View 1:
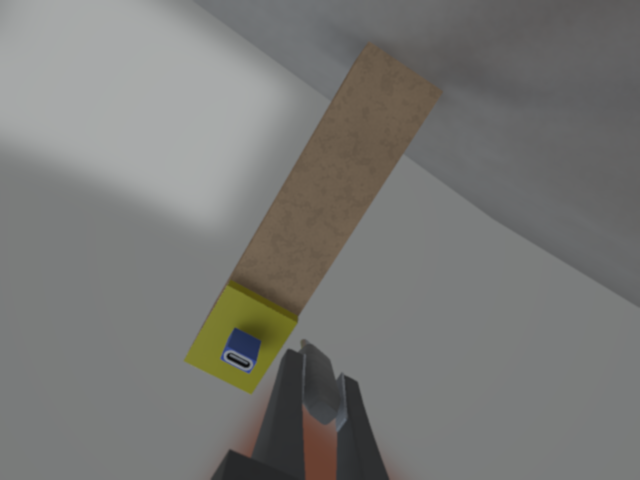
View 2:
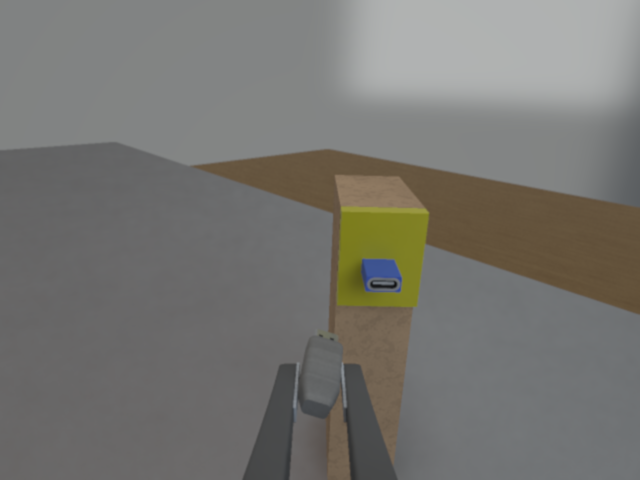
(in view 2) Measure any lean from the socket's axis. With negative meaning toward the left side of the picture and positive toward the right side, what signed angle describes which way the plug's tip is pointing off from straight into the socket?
+6°
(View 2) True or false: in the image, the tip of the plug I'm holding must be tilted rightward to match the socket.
False
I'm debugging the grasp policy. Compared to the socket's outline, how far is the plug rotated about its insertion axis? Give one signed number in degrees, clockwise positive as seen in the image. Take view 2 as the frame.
15°
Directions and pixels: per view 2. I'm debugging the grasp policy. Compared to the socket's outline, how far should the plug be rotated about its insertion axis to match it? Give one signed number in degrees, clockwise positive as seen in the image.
-15°
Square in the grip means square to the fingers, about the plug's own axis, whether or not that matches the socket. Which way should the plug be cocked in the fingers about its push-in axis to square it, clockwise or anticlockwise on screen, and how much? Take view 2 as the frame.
anticlockwise, 17°
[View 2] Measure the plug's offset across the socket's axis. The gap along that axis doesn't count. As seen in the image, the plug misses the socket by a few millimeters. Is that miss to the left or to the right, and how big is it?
To the left, 20.7 mm
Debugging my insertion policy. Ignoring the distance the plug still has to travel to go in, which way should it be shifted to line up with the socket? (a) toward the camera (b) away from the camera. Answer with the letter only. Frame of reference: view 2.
a
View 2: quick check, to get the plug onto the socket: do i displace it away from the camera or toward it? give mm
toward the camera, 13.7 mm
